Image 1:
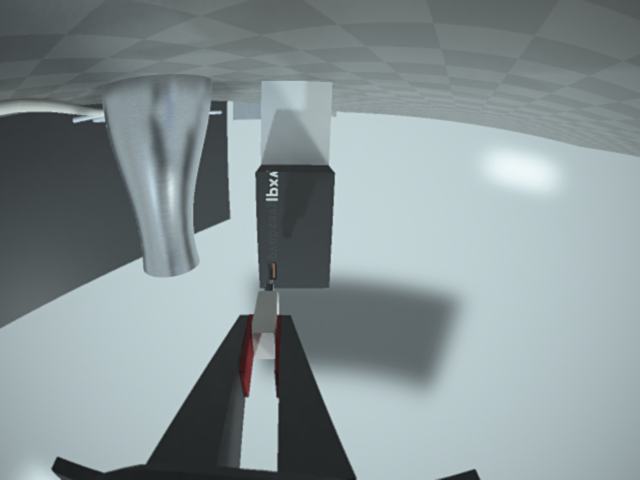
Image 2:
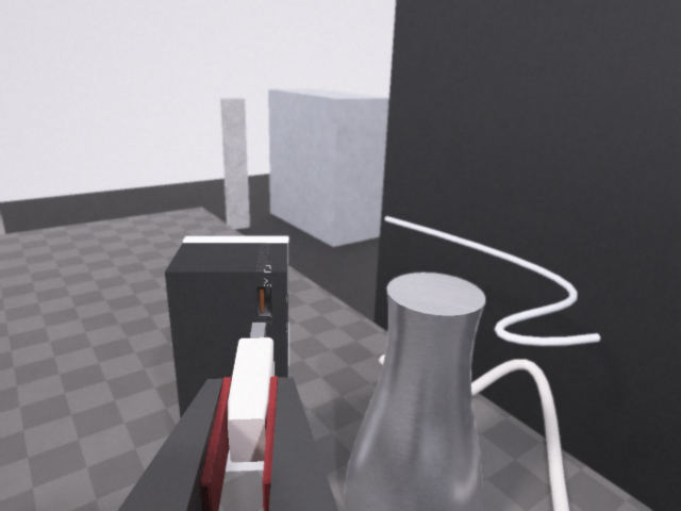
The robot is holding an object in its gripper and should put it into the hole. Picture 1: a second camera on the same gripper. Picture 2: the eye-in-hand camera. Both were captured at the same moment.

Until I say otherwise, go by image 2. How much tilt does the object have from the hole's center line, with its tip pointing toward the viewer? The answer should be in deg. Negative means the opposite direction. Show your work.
If it were straight, the object would be seen about 31° from end-on
It's seen about 34° from end-on
Its back end leans 34 - 31 = 3° away from the viewer, so its tip points toward the viewer
So: +3
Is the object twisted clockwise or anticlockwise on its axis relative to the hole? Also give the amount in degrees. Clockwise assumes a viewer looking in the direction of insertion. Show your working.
Across its tip, its midline runs from [252, 337] to [266, 337]
Matched to the hole, that would run from [252, 337] to [266, 337]
So it's rolled about 0°
So: 0°
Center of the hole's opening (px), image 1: [272, 271]
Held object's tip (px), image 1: [270, 292]
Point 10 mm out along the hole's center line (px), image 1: [271, 278]
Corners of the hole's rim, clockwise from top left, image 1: [268, 262], [276, 262], [276, 279], [268, 279]
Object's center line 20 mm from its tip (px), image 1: [267, 312]
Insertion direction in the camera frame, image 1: [-0.08, -0.37, 0.92]
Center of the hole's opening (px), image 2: [264, 301]
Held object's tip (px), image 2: [259, 337]
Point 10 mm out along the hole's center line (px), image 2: [262, 314]
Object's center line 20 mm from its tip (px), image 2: [255, 375]
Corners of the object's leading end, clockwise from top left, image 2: [252, 322], [265, 322], [266, 352], [253, 352]
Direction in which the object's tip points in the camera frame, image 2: [-0.08, -0.41, 0.91]
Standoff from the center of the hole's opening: 25.9 mm
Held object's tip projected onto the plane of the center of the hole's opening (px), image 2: [264, 302]
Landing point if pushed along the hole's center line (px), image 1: [272, 270]
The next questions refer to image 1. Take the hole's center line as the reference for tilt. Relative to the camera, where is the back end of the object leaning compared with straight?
Toward the camera
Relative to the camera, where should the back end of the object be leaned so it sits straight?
Away from the camera
